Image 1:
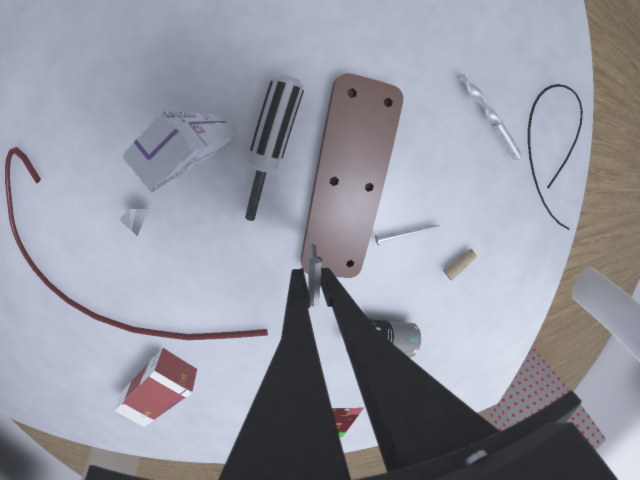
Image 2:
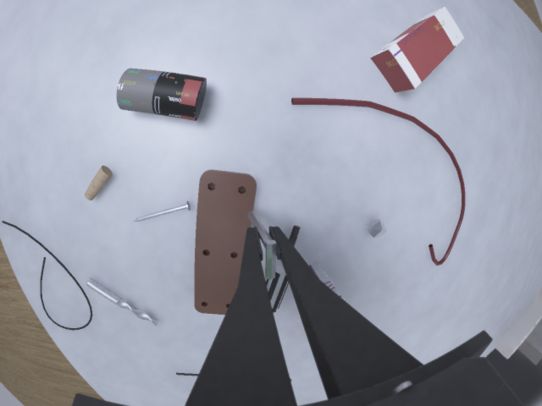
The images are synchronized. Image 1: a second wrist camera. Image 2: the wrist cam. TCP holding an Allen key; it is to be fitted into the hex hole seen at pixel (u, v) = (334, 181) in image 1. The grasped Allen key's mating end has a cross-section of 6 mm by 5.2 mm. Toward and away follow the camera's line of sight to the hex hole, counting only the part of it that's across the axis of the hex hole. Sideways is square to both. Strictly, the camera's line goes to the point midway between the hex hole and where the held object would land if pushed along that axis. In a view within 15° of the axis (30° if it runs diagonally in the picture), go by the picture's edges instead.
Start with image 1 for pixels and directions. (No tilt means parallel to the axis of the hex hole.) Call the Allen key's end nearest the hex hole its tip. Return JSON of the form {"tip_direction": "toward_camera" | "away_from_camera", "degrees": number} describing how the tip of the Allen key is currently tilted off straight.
{"tip_direction": "away_from_camera", "degrees": 3}

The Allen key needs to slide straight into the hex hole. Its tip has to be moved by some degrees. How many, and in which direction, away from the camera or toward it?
3 degrees, toward the camera.

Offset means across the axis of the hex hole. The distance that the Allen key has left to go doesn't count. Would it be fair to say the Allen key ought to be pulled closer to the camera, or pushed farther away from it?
pulled

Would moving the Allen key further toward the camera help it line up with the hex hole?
Yes

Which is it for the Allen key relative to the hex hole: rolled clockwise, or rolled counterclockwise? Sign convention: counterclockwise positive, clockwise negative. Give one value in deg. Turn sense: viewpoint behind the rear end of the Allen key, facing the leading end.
+8

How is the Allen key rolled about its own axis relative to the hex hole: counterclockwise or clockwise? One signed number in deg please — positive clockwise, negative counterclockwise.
-8

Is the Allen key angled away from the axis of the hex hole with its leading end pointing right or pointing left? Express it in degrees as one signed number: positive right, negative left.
+5

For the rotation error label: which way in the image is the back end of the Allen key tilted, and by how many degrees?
Left, 5°
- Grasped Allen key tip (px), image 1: (312, 247)
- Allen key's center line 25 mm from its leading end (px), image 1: (312, 265)
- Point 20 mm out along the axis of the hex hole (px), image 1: (340, 188)
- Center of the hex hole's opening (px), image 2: (234, 255)
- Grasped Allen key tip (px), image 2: (251, 214)
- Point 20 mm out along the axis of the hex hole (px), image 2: (234, 266)
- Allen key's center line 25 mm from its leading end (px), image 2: (258, 226)
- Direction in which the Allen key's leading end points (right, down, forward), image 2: [-0.27, -0.30, 0.92]
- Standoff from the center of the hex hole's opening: 12.1 mm
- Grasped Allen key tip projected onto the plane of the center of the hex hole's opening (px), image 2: (249, 209)
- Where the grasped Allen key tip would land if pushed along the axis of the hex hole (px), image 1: (310, 239)
